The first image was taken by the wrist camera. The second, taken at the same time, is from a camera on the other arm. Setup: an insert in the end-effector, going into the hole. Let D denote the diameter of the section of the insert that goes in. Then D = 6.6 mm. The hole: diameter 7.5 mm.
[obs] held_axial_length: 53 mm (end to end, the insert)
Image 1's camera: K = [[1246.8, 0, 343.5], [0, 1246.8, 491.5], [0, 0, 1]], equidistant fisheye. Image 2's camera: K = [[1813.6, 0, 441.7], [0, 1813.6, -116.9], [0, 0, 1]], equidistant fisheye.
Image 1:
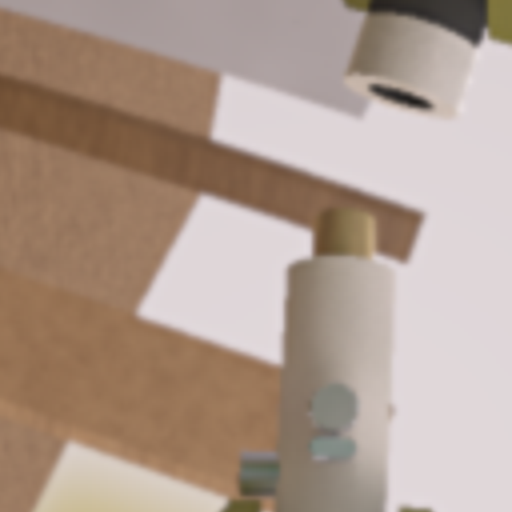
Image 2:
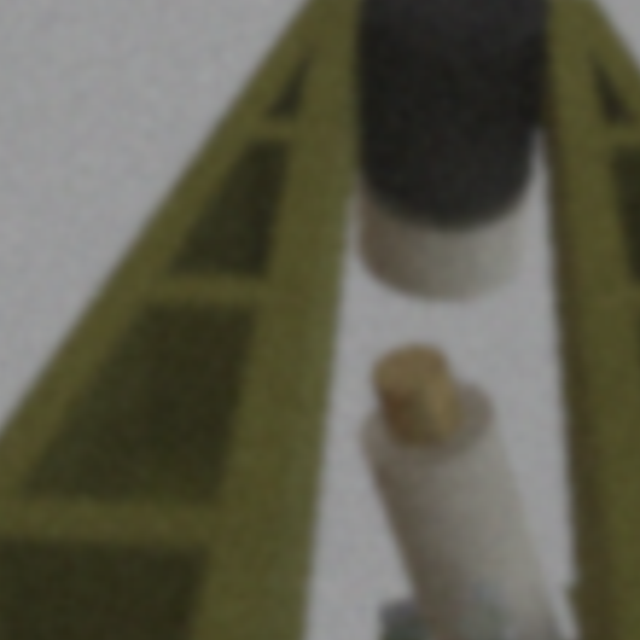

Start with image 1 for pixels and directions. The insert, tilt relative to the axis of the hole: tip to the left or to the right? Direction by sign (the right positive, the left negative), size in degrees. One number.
-14
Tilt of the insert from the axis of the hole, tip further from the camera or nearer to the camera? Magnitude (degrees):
13° further
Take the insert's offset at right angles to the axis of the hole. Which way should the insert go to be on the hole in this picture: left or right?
right
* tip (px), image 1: (344, 217)
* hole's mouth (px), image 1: (401, 97)
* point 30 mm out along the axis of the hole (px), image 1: (317, 361)
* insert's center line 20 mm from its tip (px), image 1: (335, 400)
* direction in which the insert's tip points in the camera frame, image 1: [0.05, -0.99, 0.11]
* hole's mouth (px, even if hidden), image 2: (440, 242)
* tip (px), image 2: (407, 366)
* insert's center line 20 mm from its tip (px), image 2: (464, 540)
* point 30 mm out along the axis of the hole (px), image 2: (424, 490)
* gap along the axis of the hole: 14.4 mm
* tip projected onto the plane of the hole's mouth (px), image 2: (414, 238)
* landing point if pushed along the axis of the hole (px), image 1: (384, 93)
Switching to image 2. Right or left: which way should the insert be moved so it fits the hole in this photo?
right
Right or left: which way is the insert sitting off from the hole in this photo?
left
